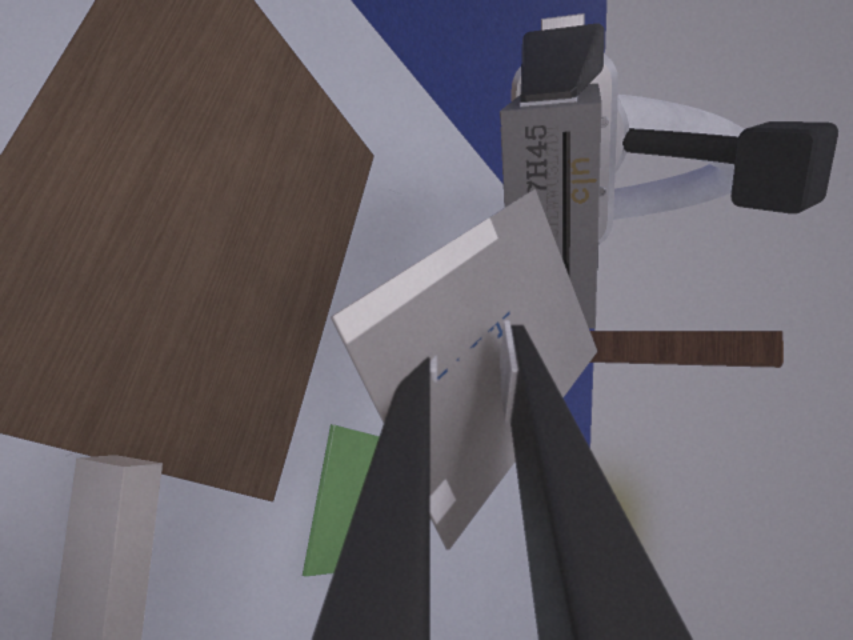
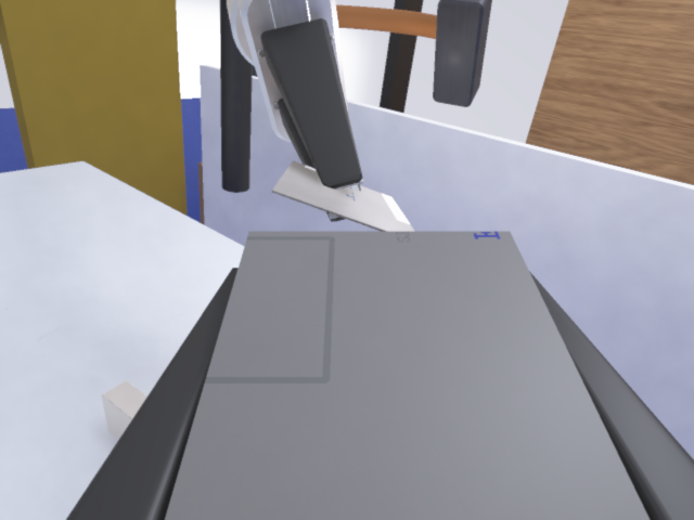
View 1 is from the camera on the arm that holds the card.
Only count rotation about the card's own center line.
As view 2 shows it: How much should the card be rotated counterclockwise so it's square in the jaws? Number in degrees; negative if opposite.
29
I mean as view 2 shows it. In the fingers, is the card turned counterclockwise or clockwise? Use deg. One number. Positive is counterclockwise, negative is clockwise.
-29
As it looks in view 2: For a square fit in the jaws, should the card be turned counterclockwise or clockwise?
Counterclockwise
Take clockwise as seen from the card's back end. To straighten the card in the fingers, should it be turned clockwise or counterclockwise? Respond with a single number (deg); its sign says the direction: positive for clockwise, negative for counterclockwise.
29
